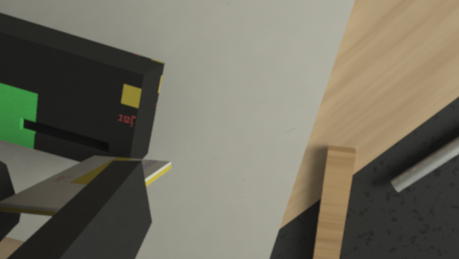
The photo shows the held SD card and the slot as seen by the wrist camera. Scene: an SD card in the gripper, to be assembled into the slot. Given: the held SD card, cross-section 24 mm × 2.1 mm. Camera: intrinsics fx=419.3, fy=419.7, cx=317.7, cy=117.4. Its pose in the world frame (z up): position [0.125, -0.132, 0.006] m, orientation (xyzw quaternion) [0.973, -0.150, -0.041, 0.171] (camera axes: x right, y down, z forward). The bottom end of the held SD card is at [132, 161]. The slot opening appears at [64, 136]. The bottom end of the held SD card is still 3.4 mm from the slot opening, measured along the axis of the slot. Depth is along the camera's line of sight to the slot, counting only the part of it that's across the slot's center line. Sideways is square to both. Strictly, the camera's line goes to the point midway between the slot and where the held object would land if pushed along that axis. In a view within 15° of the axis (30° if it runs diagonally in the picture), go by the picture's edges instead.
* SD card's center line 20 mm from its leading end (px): [85, 189]
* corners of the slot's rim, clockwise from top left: [22, 119], [107, 144], [106, 152], [21, 128]
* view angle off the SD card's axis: 38.3°
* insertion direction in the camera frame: [0.03, -0.34, 0.94]
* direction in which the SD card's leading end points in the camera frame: [0.16, -0.24, 0.96]
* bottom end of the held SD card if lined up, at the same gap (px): [57, 140]
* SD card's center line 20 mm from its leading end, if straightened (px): [96, 197]
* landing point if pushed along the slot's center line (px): [137, 156]
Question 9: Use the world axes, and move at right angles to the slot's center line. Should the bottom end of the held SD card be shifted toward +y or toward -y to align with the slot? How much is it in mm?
+y, 12.3 mm
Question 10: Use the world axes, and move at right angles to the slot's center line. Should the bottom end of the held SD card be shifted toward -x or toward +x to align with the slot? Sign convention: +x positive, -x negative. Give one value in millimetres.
-17.9
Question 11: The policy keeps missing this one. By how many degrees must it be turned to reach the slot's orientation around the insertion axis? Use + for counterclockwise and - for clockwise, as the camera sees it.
-16.9°
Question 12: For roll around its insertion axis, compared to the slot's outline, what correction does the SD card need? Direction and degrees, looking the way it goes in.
Clockwise 16.9°
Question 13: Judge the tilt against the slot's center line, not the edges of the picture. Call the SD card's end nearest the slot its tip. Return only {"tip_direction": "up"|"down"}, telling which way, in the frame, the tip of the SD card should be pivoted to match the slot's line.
{"tip_direction": "up"}
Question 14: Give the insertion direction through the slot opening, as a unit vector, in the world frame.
[0.00, 0.00, -1.00]
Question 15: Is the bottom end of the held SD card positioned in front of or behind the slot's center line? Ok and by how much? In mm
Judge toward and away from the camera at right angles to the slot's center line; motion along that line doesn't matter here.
in front, 12.8 mm
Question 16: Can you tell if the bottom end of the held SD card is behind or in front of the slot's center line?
in front
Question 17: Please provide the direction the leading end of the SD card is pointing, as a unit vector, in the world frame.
[0.09, -0.14, -0.99]
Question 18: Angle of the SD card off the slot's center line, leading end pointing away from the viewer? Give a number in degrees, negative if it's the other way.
-2.4
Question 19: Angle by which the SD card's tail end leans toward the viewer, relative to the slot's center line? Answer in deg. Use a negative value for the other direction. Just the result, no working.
-2.4
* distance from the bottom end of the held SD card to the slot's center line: 21.7 mm
